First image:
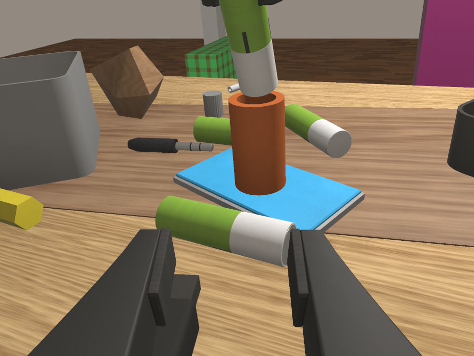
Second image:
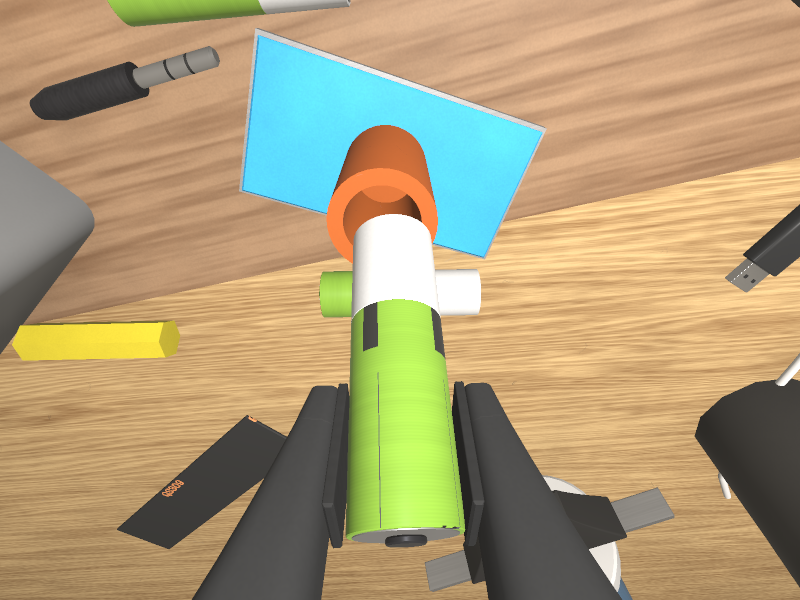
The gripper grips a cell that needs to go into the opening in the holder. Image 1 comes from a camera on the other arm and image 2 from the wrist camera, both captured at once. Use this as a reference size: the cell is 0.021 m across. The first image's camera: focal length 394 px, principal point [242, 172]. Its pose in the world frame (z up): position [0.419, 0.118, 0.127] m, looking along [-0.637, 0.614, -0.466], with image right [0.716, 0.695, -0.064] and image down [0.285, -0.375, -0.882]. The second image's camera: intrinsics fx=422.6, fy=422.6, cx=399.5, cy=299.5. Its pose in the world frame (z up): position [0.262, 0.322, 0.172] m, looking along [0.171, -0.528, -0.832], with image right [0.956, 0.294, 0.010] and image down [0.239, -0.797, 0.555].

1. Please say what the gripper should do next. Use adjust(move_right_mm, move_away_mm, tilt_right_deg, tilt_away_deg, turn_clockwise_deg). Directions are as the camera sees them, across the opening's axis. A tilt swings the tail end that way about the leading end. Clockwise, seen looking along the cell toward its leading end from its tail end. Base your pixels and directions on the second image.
adjust(-2.9, -1.7, -3, -21, 0)
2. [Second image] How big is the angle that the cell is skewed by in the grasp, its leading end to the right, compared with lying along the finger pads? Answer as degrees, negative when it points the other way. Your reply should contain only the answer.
-2
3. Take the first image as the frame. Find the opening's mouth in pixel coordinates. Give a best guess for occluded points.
[256, 97]
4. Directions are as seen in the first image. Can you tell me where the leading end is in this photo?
[258, 85]
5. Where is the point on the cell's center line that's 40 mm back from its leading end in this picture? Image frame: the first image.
[245, 15]
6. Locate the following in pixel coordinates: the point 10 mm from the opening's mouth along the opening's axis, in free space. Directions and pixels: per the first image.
[255, 80]
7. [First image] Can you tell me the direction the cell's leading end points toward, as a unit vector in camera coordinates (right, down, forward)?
[0.19, 0.66, 0.73]
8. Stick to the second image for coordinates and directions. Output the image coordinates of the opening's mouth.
[382, 223]
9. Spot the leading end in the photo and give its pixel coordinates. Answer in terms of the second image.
[392, 241]
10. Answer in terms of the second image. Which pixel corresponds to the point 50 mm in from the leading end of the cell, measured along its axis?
[400, 424]
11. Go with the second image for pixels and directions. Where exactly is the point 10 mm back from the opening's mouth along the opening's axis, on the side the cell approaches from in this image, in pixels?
[381, 239]
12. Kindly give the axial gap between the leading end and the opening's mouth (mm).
7.8 mm
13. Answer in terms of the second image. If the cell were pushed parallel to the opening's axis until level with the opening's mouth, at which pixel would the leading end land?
[392, 229]
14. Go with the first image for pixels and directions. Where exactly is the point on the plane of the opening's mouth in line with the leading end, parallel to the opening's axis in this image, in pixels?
[259, 99]
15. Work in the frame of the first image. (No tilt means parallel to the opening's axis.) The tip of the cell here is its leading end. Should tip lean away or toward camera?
toward
